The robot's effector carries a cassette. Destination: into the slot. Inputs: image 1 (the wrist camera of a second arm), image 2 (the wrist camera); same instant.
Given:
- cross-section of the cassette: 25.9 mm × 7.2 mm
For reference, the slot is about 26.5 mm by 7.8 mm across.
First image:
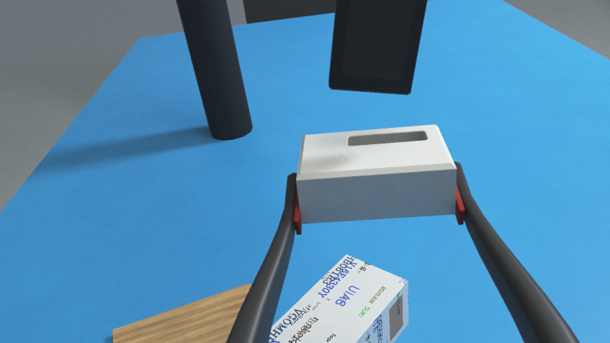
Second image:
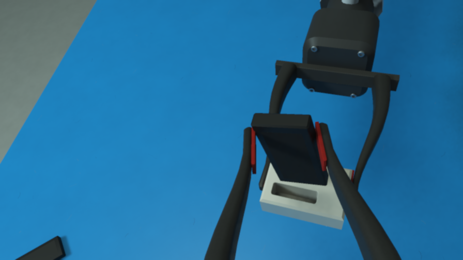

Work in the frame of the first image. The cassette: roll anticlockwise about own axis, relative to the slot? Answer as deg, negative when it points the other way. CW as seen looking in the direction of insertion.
2
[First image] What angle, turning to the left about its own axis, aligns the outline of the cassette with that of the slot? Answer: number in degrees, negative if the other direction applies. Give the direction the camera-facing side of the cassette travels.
2
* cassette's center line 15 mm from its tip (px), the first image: (375,42)
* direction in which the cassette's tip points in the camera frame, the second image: [0.33, 0.54, 0.77]
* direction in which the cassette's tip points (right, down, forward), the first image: [-0.07, 0.87, 0.49]
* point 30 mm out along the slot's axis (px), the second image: (292,171)
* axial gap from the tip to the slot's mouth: 18.7 mm
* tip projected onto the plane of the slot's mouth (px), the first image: (371,142)
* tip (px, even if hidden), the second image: (303,178)
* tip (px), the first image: (368,89)
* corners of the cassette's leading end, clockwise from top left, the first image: (330,83), (405,89), (408,95), (330,89)
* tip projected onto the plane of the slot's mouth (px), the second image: (304,191)
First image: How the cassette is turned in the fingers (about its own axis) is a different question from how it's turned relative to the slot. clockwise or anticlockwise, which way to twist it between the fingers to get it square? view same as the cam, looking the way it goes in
anticlockwise
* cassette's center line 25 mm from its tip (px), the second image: (294,155)
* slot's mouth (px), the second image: (294,192)
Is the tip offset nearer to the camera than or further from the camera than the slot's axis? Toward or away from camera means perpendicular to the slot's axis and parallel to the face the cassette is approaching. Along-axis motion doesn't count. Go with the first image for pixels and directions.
nearer
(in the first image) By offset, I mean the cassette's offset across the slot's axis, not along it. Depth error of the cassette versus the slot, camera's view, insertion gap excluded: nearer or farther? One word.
nearer
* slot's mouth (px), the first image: (386,138)
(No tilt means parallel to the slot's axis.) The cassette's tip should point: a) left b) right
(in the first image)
b
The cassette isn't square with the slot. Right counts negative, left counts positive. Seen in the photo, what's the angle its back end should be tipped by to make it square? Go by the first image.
10°
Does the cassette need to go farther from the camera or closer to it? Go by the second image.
Closer to the camera, by 1.0 mm.
